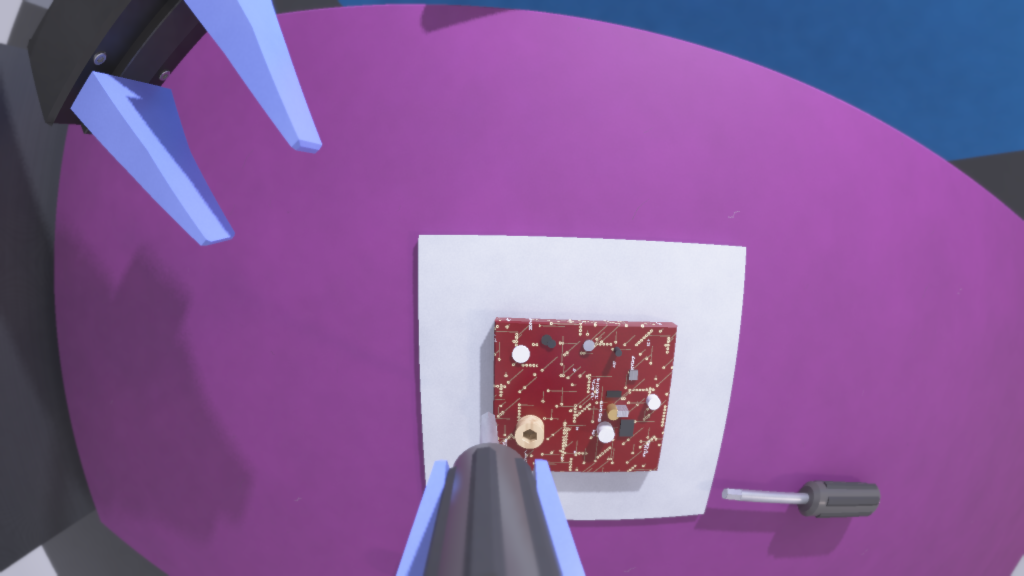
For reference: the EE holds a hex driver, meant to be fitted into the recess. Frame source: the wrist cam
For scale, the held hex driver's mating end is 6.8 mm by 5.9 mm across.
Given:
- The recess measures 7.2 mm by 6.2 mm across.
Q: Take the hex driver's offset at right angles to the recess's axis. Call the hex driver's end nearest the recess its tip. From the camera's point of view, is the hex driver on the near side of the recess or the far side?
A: The near side.
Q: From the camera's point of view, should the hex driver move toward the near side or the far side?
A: Toward the far side.
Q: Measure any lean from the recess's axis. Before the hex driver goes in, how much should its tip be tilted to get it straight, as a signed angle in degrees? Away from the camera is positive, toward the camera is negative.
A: -10°
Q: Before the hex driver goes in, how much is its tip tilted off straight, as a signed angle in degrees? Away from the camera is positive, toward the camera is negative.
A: +10°
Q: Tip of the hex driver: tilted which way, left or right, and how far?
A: 6° to the left
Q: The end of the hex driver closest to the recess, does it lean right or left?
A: It leans left.
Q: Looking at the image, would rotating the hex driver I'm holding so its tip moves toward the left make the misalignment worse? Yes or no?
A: Yes
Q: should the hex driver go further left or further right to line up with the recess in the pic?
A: further right
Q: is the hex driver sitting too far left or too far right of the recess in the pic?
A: too far left
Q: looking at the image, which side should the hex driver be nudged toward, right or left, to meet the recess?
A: right
